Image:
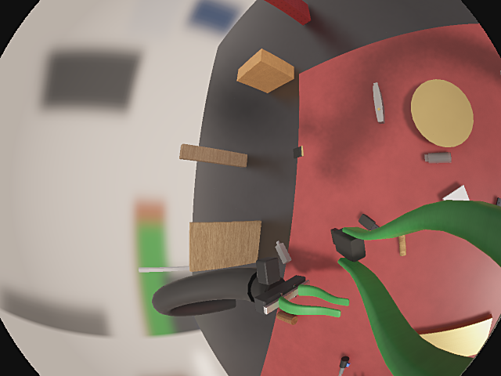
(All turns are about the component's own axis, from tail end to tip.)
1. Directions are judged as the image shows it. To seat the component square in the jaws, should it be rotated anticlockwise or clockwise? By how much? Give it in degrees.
Clockwise, 19°
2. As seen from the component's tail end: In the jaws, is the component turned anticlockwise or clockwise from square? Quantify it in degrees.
Anticlockwise, 19°
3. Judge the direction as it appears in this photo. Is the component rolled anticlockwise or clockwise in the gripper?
Anticlockwise
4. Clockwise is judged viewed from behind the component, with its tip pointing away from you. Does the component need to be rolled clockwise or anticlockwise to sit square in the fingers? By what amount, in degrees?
Clockwise, 19°
